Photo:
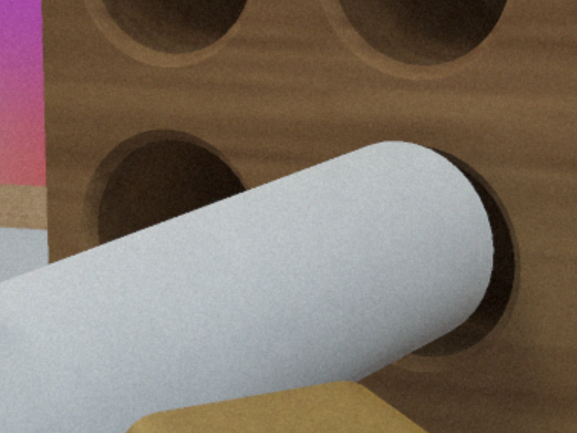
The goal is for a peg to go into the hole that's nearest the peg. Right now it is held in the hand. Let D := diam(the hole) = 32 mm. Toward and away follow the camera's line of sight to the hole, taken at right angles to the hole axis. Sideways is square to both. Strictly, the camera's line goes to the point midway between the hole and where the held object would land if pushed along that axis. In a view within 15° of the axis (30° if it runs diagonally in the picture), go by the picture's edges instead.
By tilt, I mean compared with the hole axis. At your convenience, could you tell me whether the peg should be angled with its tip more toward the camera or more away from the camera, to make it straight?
Away
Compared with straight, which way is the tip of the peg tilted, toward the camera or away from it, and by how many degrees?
Toward the camera, 2°
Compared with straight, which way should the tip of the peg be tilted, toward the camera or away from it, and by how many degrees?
Away from the camera, 2°
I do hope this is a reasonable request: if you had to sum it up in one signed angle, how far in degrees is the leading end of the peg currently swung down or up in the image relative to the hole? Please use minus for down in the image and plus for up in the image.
+2°
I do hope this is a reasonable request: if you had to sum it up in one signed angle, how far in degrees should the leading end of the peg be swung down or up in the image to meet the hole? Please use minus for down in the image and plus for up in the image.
-2°
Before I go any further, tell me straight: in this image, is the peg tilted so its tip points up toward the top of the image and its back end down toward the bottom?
Yes
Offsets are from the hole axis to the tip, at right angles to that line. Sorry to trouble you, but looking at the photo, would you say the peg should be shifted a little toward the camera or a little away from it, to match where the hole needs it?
away
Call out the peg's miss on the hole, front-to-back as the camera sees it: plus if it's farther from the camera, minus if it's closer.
-1.5 mm
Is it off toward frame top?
Yes
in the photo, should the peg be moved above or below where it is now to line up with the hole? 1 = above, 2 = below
2
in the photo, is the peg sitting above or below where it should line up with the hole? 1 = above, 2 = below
1
